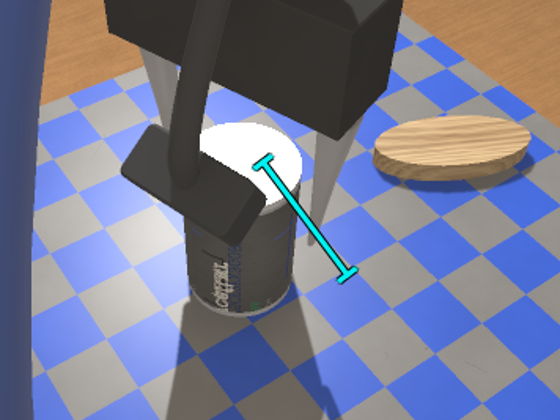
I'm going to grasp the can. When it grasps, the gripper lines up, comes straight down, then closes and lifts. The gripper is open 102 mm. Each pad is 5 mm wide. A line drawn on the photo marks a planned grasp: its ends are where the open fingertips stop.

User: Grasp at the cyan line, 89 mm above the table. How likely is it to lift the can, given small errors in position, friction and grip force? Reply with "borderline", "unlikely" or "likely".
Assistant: unlikely
